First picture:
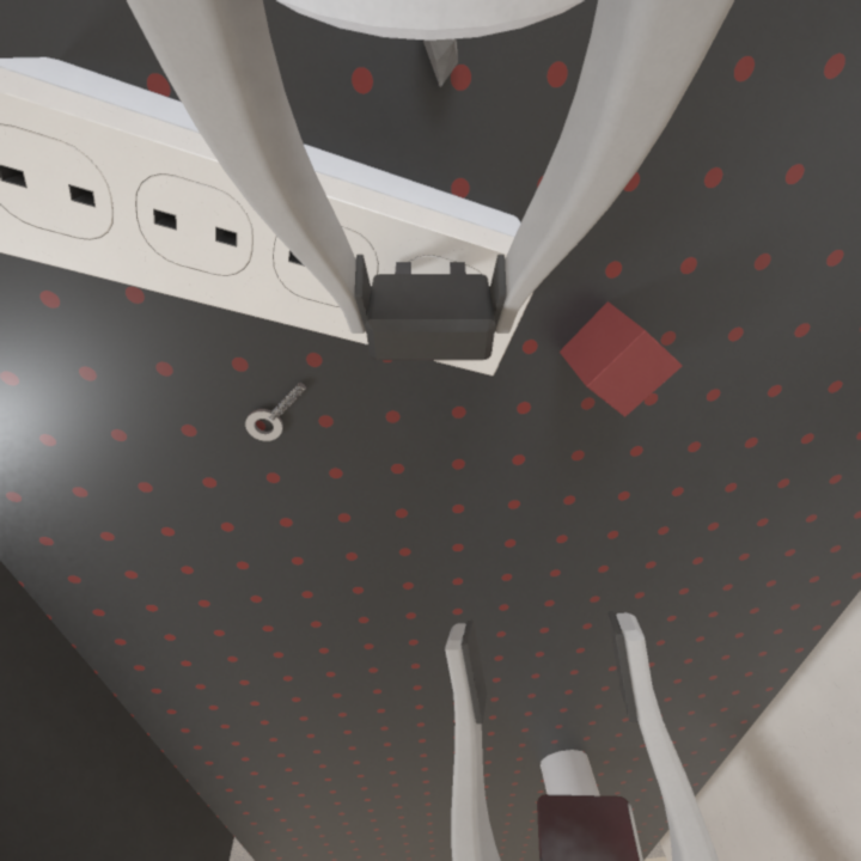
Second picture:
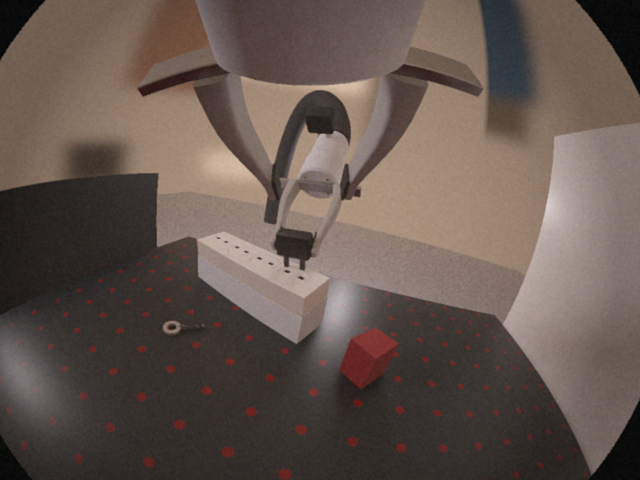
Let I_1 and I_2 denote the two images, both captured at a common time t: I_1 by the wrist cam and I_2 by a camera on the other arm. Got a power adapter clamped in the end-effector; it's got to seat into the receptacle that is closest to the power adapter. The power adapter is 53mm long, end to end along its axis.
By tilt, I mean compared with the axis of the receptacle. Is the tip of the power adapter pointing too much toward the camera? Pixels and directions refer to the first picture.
Yes
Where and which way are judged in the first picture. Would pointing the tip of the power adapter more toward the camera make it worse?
Yes
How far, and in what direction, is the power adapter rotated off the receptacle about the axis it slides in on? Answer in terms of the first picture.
18 degrees counterclockwise
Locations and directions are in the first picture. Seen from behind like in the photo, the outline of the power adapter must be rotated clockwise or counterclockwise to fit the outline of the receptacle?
clockwise
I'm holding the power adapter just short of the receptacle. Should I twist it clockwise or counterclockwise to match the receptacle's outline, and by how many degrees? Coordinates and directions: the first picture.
Clockwise, 18 degrees.
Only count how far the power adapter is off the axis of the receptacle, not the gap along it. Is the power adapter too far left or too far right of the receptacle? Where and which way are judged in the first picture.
left
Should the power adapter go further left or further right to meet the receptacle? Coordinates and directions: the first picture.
right
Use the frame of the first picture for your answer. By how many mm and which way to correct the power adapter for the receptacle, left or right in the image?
2.7 mm right
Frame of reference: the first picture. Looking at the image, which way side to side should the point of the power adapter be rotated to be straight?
Left
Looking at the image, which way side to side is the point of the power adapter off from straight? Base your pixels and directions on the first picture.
Right
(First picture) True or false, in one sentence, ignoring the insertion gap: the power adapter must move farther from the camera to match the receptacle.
True, it must move farther from the camera.
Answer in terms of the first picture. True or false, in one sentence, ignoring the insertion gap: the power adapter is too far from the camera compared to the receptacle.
False, it is not too far from the camera.
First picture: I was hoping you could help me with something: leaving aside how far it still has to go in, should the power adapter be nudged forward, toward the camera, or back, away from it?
back
